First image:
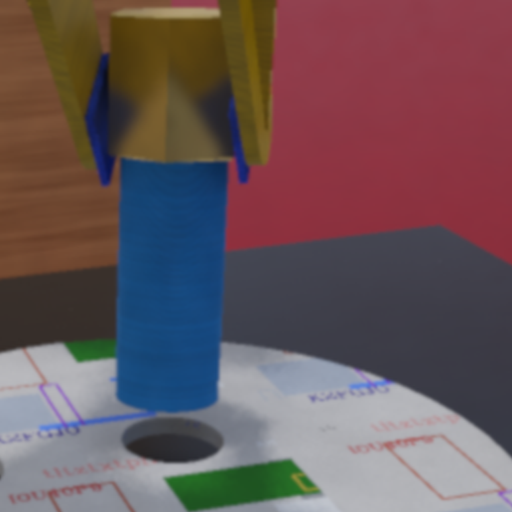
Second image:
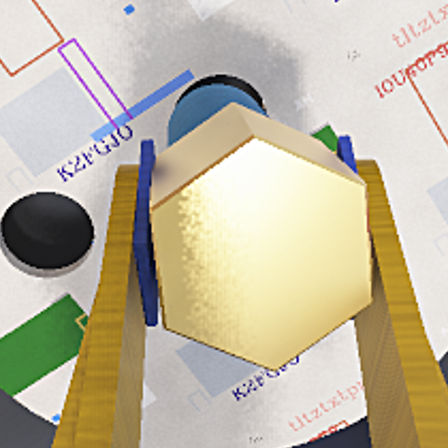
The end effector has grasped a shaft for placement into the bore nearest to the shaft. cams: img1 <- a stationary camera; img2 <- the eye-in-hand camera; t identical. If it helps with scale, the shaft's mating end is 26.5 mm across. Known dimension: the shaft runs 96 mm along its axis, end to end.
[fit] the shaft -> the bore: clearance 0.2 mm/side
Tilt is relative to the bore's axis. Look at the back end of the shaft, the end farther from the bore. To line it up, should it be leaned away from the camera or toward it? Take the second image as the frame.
Away
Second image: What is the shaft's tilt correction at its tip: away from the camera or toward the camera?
The tip needs 7° toward the camera.
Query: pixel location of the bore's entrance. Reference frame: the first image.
[172, 439]
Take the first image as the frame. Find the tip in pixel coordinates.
[166, 396]
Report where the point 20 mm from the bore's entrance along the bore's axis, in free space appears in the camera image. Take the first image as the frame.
[175, 370]
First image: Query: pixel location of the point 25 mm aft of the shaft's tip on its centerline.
[169, 302]
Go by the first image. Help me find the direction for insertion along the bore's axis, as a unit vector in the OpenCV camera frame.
[0.01, 0.90, 0.45]
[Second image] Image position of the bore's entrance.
[220, 121]
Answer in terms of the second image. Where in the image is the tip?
[217, 134]
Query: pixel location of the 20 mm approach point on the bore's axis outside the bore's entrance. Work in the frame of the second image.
[228, 143]
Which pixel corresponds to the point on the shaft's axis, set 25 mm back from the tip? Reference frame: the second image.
[224, 153]
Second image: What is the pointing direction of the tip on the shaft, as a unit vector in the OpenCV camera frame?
[-0.09, -0.15, 0.98]
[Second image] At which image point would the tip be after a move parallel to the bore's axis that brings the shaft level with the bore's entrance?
[213, 121]
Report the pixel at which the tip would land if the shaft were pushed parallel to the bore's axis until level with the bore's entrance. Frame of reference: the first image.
[165, 438]
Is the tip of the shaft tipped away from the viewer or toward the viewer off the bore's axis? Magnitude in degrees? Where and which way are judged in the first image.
7° toward
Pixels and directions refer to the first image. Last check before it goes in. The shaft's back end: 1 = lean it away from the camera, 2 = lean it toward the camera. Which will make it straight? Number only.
2
